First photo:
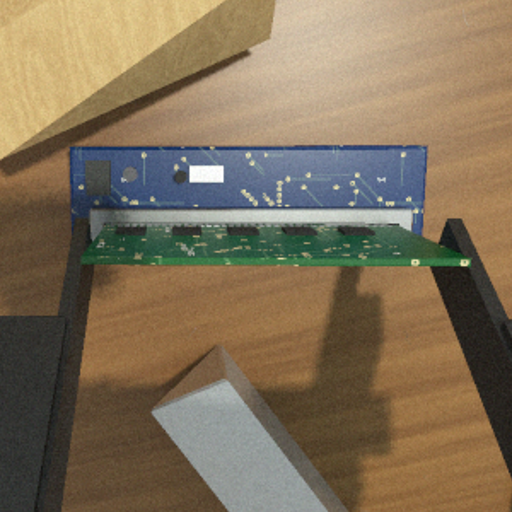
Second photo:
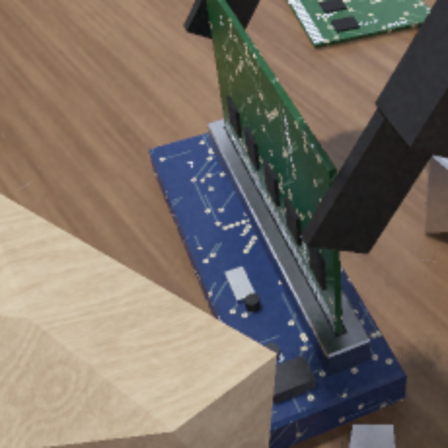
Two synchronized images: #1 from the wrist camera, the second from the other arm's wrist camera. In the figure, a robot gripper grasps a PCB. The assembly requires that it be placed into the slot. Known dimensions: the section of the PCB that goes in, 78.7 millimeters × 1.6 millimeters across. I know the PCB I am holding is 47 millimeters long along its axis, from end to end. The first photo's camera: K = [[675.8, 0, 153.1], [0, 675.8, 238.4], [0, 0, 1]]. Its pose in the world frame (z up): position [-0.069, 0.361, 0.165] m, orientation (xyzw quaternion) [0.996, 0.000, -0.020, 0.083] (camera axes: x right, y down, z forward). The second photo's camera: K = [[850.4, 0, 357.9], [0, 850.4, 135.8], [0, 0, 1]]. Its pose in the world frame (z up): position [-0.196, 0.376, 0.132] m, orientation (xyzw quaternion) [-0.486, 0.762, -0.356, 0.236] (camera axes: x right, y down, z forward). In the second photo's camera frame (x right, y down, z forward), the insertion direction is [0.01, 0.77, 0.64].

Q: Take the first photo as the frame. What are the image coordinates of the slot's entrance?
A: (249, 228)
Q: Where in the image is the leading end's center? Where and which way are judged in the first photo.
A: (250, 227)
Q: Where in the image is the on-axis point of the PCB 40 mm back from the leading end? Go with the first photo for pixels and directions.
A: (269, 255)
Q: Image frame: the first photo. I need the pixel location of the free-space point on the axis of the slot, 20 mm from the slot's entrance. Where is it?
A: (258, 240)
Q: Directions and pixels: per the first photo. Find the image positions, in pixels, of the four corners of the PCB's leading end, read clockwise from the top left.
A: (112, 224), (390, 224), (390, 230), (112, 229)
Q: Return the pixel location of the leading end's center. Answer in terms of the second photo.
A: (276, 216)
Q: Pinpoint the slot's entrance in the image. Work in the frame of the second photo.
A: (277, 216)
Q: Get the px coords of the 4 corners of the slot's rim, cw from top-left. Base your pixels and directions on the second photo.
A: (225, 129), (233, 127), (345, 329), (334, 333)
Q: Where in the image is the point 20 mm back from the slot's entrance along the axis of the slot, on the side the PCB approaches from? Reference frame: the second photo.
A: (271, 155)
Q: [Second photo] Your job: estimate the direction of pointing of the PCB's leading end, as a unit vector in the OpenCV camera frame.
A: [0.01, 0.77, 0.64]
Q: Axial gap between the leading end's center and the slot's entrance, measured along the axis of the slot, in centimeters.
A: 0.02 cm
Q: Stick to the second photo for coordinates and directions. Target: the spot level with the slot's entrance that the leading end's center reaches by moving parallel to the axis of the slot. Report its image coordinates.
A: (276, 216)
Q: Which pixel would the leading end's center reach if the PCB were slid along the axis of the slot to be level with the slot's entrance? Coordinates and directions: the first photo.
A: (250, 227)
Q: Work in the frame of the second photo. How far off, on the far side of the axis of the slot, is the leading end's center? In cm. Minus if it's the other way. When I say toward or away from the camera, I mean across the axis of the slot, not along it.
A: 0.01
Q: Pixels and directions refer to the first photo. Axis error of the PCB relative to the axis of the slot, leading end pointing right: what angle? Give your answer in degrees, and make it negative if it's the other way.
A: 0
